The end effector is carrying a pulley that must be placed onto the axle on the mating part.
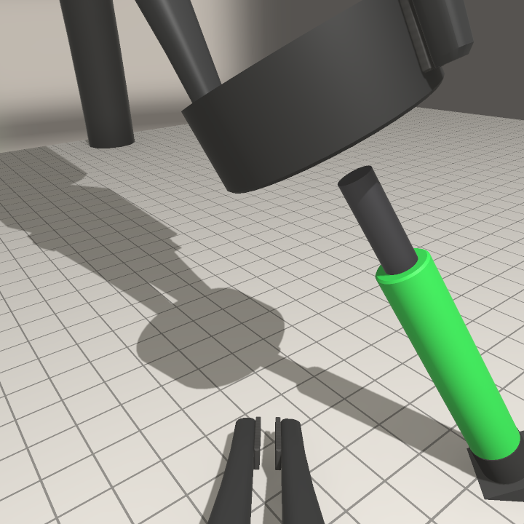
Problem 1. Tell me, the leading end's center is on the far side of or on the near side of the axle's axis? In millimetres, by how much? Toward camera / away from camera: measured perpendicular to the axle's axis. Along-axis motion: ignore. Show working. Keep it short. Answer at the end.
Leading end at (329, 134), axle at (354, 175)
Gap along the axis ≈ 11.6 mm
Pushed straight on, it lands at (351, 175)
Its miss has a component of 1.3 px to the far side
Scale that way ≈ 1.13 px/mm
Offset = 1.3 / 1.13 = 1.2 mm
Final answer: far side, 1.2 mm
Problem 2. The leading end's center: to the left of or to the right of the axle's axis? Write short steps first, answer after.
Leading end at (329, 134), axle at (354, 175)
Gap along the axis ≈ 11.6 mm
Pushed straight on, it lands at (351, 175)
Its miss has a component of 2.8 px left
Scale that way ≈ 4.2 px/mm
Offset = 2.8 / 4.2 = 0.7 mm
Final answer: left
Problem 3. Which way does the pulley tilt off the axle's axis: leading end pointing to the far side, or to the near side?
near side
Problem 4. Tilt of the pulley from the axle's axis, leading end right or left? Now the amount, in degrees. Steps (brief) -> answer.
Leading end at (329, 134)
20 mm back along its center line: (290, 55)
If it were straight, that would be at (288, 56)
The difference has a component of 2.8 px right
At about 4.57 px/mm, that's 2.8 / 4.57 = 0.6 mm
Its rear end leans asin(0.6 / 20) = 2° that way, so its leading end points left
Final answer: left, 2 degrees
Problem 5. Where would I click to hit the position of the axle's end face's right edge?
(371, 166)
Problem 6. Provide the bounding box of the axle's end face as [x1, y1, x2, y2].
[337, 165, 371, 186]
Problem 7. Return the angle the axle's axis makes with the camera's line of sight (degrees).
74 degrees
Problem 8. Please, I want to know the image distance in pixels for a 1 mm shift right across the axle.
4.2
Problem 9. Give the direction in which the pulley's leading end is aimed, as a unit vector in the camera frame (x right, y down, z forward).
[0.48, 0.82, 0.30]
